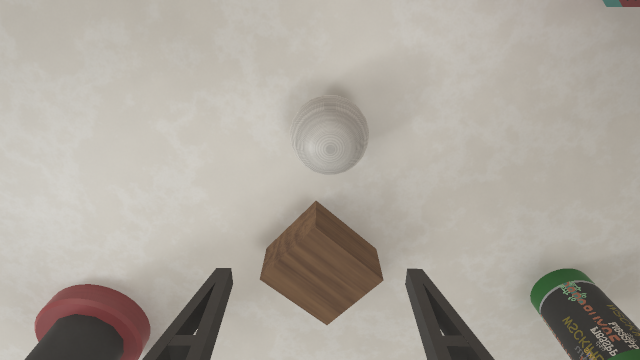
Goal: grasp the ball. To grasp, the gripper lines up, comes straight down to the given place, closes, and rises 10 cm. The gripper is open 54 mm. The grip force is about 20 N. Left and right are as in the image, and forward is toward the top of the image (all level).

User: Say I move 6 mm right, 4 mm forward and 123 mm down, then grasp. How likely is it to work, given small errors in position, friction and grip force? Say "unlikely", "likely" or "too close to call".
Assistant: too close to call

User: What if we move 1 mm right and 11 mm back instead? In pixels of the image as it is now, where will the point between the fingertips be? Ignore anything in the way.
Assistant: [322, 303]

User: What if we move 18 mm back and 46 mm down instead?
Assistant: [319, 238]

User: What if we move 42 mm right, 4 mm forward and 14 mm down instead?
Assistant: [443, 239]

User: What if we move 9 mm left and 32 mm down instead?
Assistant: [297, 221]
